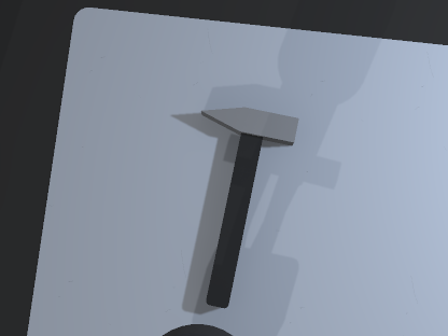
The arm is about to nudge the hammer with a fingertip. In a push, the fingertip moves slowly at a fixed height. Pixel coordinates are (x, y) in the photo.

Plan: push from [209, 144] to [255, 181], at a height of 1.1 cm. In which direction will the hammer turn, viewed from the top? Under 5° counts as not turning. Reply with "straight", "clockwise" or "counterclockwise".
counterclockwise
